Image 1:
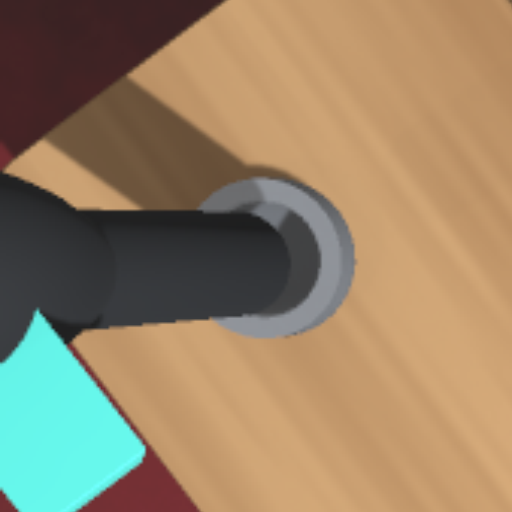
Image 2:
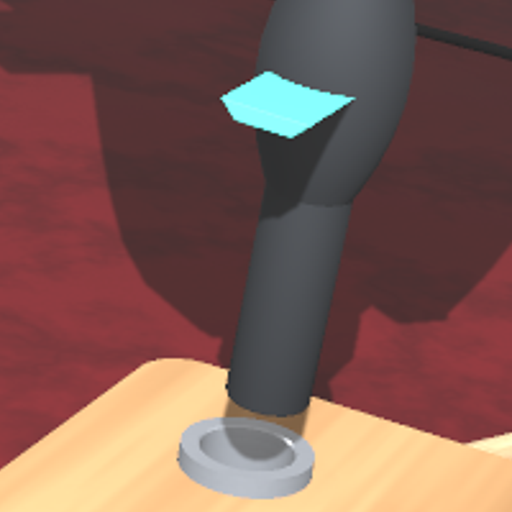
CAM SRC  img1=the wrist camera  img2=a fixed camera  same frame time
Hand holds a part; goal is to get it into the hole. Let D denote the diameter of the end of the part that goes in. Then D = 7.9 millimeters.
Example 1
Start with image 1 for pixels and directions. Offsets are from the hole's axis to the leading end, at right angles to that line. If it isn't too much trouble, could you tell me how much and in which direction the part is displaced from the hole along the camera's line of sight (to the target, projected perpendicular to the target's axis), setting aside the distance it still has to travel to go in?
2.0 mm toward the camera
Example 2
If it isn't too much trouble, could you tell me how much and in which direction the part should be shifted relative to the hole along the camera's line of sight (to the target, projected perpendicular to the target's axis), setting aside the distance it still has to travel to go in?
2.0 mm away from the camera
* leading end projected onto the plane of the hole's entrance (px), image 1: (287,260)
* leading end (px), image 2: (267,397)
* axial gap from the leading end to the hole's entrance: 6.2 mm
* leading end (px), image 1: (240,263)
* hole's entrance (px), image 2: (247,447)
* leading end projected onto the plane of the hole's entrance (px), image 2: (257,457)
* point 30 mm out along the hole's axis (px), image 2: (295,146)
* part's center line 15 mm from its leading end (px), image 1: (112,268)
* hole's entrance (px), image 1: (261,258)
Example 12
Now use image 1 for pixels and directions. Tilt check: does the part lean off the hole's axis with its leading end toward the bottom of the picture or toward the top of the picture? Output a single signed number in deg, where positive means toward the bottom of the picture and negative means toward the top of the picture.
1
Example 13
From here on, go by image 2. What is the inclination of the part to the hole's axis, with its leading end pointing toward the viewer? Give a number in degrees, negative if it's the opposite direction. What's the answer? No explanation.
-1
